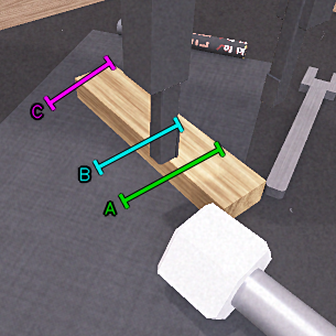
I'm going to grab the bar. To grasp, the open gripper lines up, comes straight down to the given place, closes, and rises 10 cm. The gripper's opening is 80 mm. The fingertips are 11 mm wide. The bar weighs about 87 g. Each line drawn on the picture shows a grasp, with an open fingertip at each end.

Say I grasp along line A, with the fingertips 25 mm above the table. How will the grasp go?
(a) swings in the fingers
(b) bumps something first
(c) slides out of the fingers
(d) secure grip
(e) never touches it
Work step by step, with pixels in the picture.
Open fingertips: (123, 201) and (219, 149)
Way in: clear.
Between the pads: nothing. They close 5 mm short of it.
Answer: e
